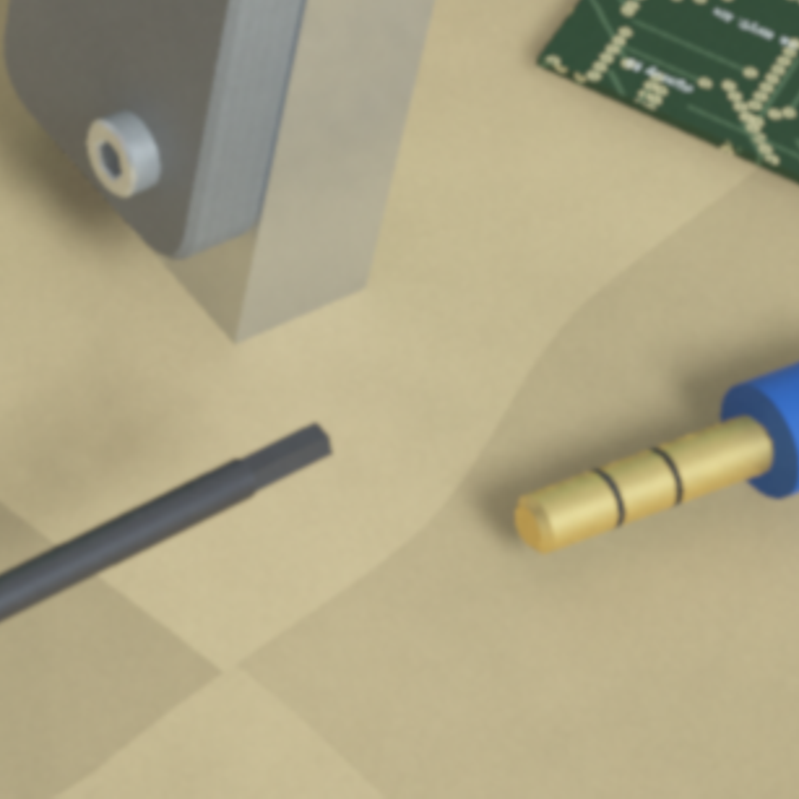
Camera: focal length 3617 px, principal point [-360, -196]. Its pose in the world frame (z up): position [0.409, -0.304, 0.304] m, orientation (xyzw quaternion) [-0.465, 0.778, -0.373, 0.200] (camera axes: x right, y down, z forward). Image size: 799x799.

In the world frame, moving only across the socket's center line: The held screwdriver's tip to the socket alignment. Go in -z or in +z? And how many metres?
+z, 0.0014 m

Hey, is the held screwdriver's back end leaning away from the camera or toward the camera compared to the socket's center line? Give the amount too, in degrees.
toward, 1.1°

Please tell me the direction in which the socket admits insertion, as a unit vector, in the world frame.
[0.00, -1.00, 0.00]

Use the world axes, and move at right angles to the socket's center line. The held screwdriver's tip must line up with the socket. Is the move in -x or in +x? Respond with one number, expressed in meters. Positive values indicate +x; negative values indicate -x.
0.0413

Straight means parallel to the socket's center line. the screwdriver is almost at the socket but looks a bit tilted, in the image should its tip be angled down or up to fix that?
its tip should be angled down.

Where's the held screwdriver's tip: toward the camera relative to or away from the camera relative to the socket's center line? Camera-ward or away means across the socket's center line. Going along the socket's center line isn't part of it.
toward

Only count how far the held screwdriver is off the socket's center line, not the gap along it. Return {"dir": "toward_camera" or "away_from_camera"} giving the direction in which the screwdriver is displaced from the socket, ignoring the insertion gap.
{"dir": "toward_camera"}

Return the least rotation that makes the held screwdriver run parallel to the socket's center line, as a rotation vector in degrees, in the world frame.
[0, 0, -2]

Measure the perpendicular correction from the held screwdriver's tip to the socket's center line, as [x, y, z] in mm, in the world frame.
[41.3, 0.0, 1.4]

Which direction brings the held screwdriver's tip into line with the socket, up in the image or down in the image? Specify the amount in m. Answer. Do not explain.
up, 0.0349 m

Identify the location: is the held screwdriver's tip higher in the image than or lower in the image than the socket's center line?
lower

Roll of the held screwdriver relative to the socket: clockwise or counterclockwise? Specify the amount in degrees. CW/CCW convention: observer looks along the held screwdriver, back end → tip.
Hard to tell from this view: somewhere between 16.0° clockwise and 12.0° counterclockwise. I'd look again from closer, or from another side.
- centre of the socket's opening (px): [109, 159]
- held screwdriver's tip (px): [321, 439]
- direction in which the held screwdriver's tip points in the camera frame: [0.85, -0.31, 0.42]
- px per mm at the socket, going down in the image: 9.3
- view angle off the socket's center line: 61.8°
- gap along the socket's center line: 0.0026 m
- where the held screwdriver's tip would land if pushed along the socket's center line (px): [341, 430]
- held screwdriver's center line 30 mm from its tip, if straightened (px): [75, 549]
